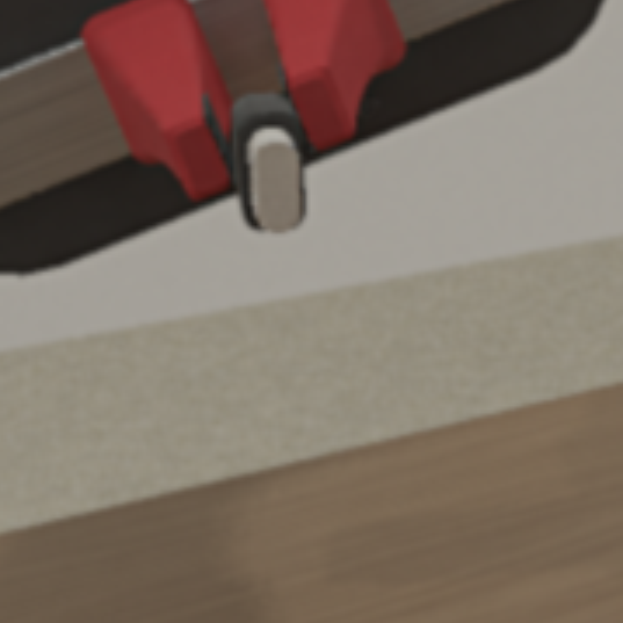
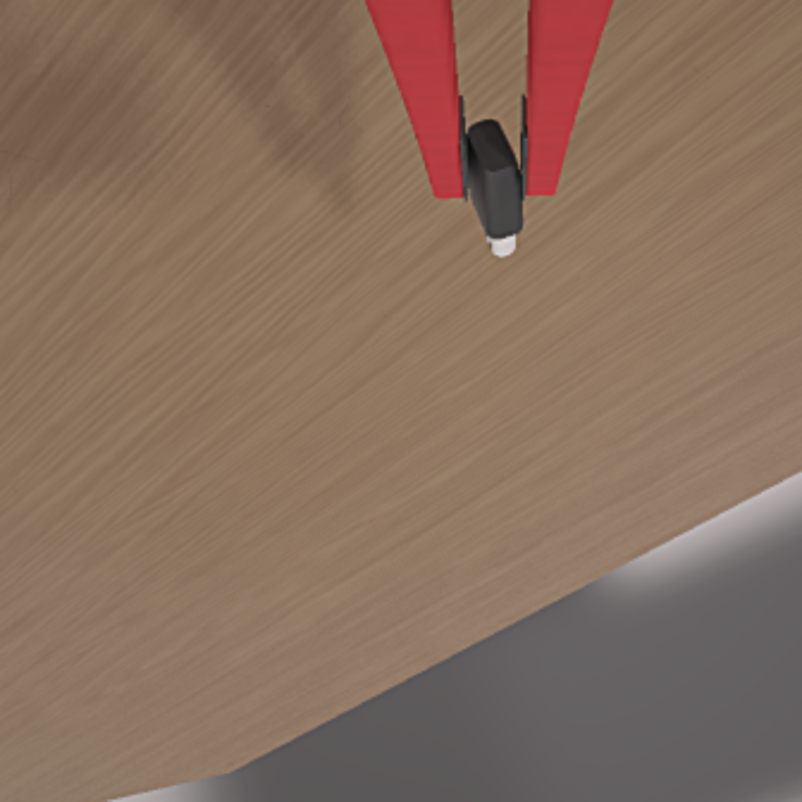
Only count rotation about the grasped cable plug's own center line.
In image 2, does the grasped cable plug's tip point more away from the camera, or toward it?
away
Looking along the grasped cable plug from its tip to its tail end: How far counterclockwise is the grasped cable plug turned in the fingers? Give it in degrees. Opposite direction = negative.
-19
